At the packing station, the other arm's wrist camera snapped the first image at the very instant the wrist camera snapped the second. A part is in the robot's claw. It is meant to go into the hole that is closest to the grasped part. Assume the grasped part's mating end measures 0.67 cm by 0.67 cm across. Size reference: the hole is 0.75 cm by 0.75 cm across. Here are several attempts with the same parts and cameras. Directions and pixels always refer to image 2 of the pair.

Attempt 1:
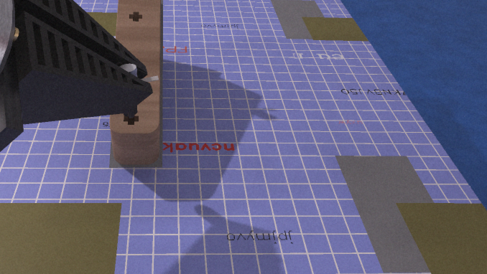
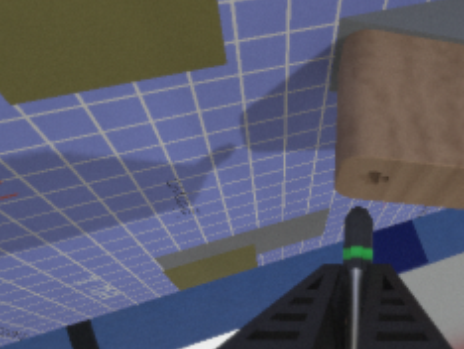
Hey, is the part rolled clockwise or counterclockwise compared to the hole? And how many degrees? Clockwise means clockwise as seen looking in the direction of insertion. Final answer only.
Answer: Counterclockwise, 15°
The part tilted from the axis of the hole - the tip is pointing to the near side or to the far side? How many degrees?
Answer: 0°
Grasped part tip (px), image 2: x=359, y=209
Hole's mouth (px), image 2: x=373, y=178
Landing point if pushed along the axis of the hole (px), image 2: x=360, y=176
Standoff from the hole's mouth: 8.5 mm

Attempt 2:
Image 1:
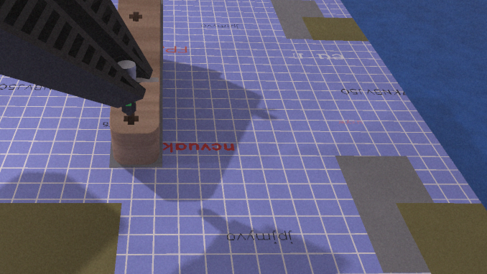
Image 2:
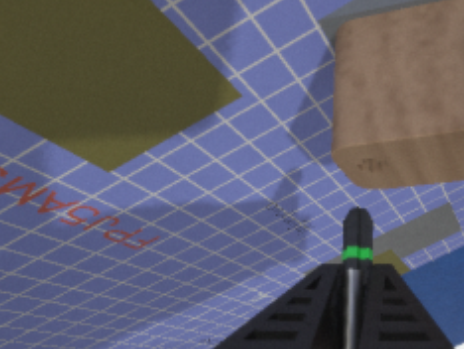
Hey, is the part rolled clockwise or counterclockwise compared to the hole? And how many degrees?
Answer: Counterclockwise, 3°
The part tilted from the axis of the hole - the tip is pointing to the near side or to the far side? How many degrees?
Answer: 0°
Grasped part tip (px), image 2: x=358, y=209
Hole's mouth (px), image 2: x=373, y=165
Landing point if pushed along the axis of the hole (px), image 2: x=359, y=166
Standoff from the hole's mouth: 11.2 mm

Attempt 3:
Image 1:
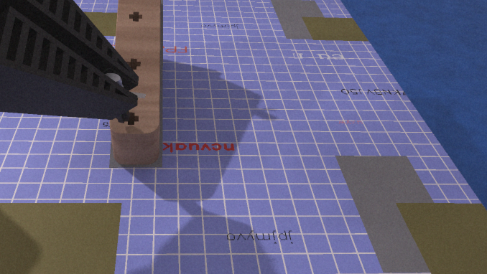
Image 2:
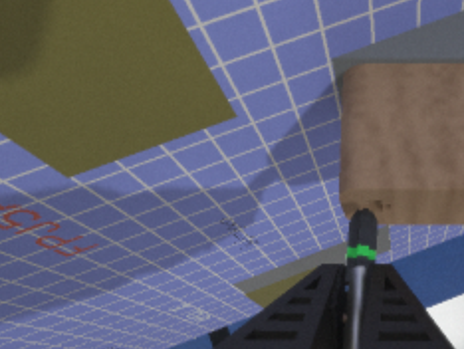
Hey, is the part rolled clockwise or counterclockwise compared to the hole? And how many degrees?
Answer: Clockwise, 13°
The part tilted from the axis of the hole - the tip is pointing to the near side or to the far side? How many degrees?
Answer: Far side, 5°
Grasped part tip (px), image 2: x=364, y=211
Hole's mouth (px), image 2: x=375, y=206
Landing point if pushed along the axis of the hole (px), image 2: x=364, y=200
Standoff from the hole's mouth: 2.8 mm

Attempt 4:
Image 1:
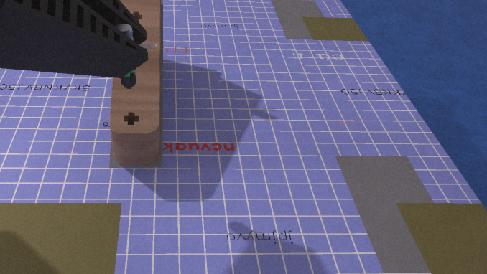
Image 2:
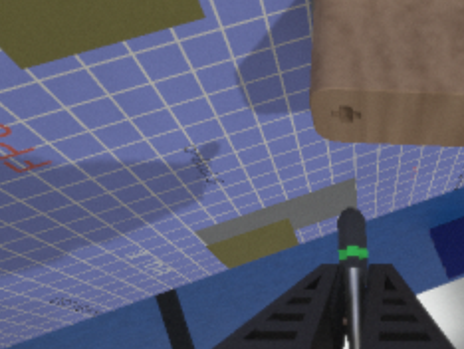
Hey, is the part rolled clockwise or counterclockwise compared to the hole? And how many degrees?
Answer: 0°
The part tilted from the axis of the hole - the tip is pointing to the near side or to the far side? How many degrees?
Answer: Far side, 3°
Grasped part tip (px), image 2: x=350, y=210
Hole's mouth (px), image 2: x=346, y=114
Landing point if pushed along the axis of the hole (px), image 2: x=354, y=114
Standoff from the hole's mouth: 25.7 mm

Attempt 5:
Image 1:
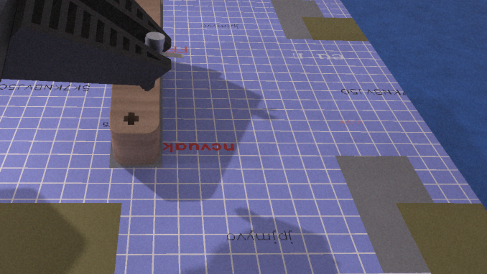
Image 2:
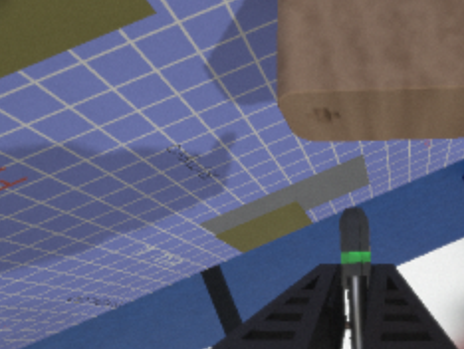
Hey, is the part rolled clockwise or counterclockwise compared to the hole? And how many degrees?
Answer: 0°
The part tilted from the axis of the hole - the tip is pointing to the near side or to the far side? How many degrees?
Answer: Near side, 6°
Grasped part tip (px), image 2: x=353, y=208
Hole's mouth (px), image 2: x=322, y=116
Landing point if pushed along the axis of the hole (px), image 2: x=352, y=130
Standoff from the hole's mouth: 18.7 mm

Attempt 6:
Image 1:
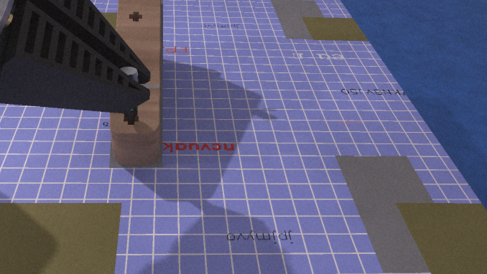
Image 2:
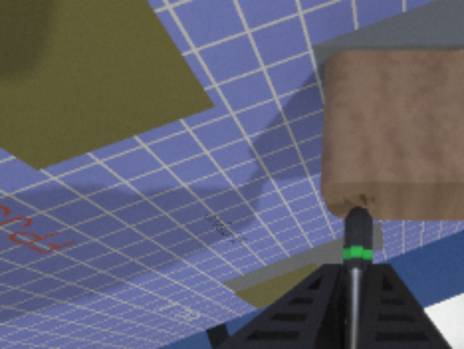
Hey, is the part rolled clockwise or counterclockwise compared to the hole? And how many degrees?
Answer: 0°
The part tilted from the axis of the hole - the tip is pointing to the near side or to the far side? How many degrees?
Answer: 0°
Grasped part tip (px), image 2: x=359, y=209
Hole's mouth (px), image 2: x=359, y=200
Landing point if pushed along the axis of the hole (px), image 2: x=359, y=200
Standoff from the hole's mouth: 2.4 mm
